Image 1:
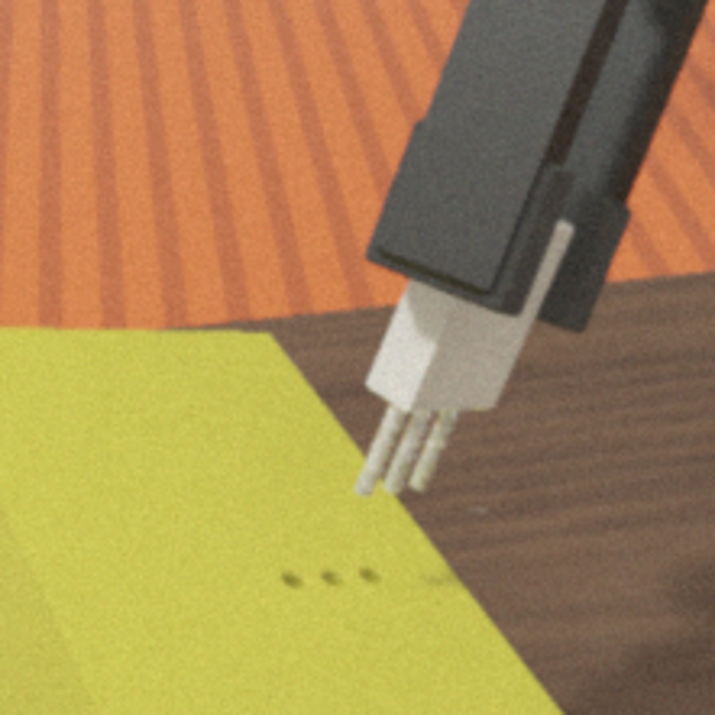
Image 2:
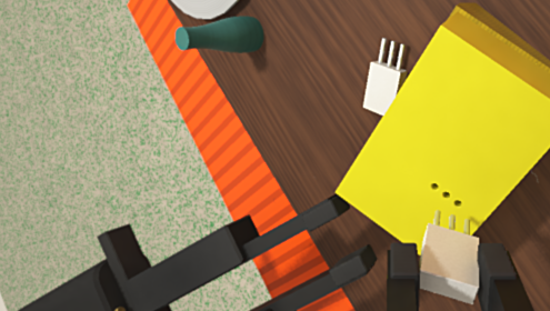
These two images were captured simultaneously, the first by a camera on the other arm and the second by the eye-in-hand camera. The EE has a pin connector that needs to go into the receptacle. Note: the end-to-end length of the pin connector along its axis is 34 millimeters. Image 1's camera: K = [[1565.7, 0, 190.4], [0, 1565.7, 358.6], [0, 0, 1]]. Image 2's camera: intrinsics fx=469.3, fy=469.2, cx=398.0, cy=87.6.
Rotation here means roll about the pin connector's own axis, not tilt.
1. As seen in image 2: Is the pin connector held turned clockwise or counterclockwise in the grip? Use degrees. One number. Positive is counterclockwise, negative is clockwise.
-12
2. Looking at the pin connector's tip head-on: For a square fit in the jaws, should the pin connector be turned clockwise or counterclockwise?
Clockwise
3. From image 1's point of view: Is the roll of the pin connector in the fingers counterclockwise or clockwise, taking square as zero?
Clockwise
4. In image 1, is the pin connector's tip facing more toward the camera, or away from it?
Away
